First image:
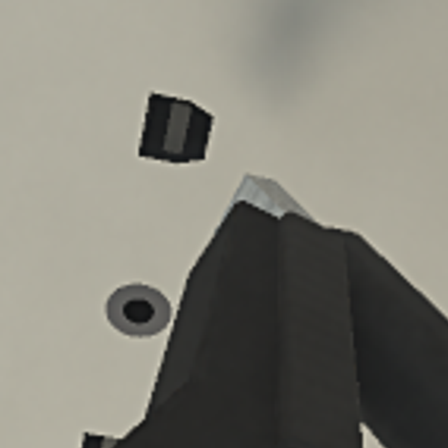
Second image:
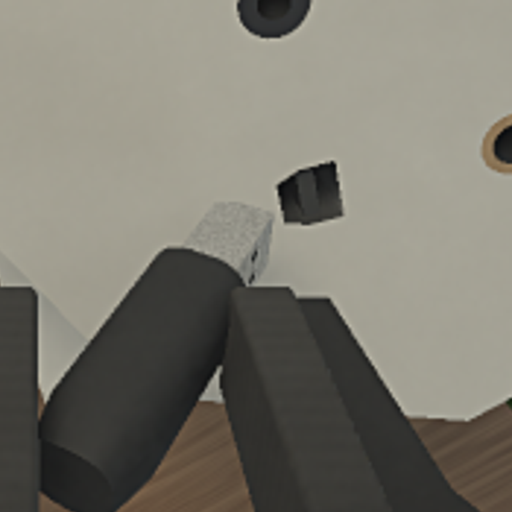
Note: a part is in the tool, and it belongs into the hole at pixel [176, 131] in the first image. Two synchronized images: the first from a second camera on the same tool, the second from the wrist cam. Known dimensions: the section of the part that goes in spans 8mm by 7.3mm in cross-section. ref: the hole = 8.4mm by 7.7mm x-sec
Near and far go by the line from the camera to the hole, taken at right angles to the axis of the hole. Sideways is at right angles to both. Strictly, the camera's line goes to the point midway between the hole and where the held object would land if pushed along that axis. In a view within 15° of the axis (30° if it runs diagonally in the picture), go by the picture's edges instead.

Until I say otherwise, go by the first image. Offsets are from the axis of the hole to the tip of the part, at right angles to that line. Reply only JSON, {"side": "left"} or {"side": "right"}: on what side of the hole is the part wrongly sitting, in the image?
{"side": "right"}
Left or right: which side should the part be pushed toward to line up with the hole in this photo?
left
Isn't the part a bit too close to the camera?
No
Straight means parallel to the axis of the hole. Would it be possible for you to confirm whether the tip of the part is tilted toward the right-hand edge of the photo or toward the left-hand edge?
It is tilted toward the left-hand edge.
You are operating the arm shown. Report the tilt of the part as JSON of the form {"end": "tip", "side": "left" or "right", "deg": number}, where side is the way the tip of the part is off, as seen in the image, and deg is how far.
{"end": "tip", "side": "left", "deg": 33}
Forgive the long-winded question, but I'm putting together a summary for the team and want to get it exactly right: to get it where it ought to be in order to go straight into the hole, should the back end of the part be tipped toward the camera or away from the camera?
Toward
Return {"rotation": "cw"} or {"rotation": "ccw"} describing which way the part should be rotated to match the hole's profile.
{"rotation": "ccw"}
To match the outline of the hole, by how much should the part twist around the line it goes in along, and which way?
Anticlockwise, 17°.
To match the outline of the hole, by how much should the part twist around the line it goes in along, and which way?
Anticlockwise, 17°.
